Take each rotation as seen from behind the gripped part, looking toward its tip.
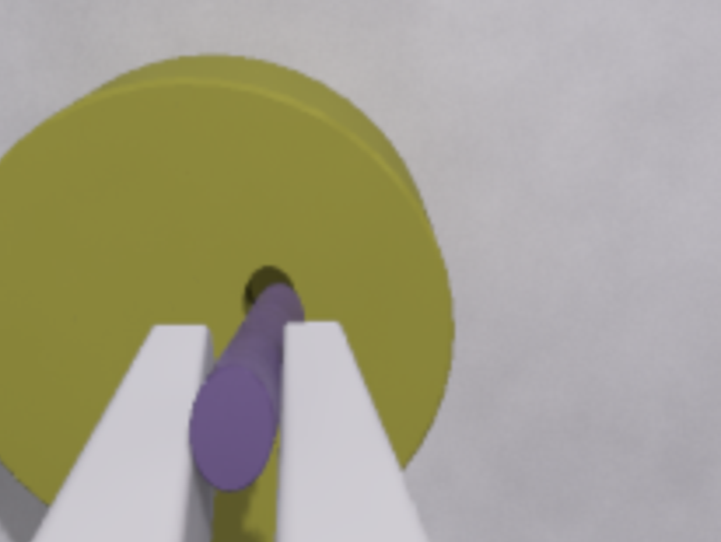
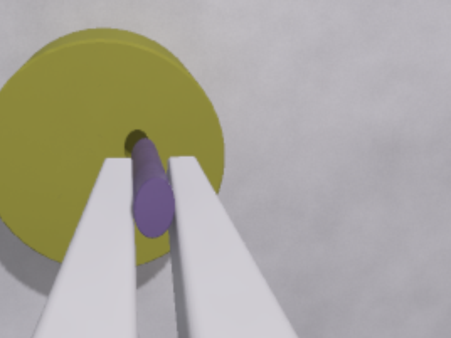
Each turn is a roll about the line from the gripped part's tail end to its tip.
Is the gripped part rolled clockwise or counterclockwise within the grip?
Clockwise

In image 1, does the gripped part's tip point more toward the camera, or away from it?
Away
